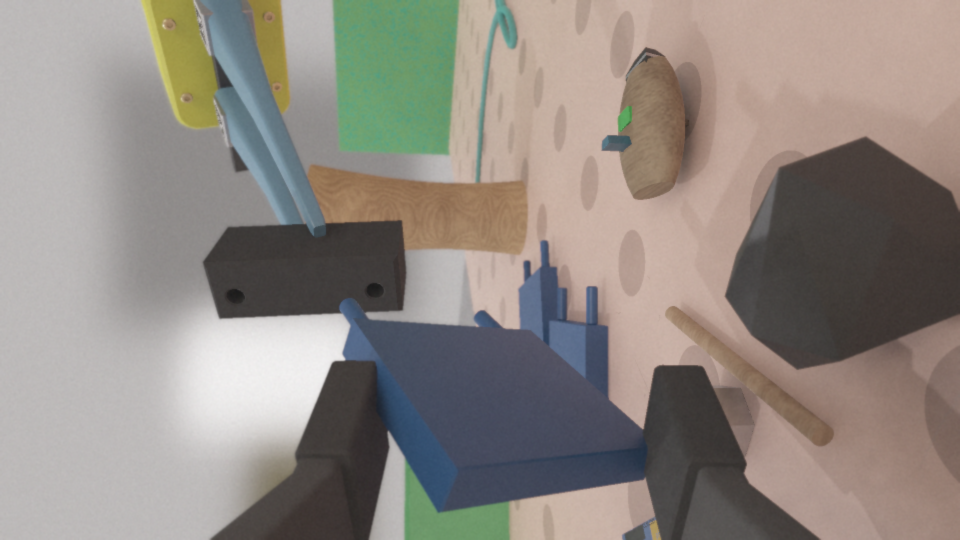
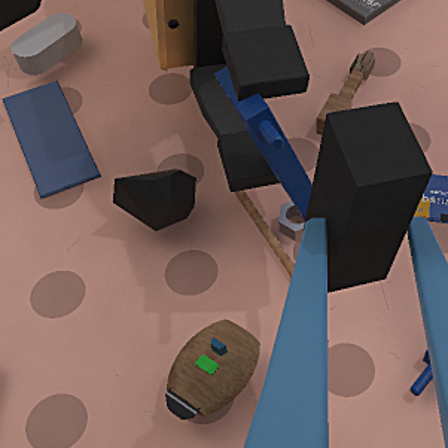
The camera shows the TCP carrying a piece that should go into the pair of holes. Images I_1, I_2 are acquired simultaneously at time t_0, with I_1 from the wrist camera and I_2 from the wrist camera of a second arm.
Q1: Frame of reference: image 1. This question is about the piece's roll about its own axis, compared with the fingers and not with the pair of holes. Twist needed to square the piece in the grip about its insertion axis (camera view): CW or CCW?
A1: CCW
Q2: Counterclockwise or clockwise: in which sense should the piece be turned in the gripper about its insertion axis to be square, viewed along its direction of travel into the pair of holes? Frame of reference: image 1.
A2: Counterclockwise
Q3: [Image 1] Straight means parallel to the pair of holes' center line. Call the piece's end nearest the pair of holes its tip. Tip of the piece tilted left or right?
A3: Left
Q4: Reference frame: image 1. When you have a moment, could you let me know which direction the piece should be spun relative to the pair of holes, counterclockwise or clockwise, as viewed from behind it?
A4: Counterclockwise
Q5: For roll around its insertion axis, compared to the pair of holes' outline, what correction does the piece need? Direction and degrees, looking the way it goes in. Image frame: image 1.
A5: Counterclockwise 24°
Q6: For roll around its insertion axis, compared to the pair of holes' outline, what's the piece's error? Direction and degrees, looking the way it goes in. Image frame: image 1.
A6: Clockwise 24°
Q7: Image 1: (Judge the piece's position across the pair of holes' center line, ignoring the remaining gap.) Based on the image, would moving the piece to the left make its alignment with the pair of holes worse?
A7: No
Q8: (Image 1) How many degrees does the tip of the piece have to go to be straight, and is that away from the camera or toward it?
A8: 9°, toward the camera
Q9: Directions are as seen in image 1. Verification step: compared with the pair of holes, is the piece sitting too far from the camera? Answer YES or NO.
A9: NO
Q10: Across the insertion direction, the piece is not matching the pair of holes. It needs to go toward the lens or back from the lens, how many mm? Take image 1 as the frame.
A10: Back from the lens, 13.9 mm.
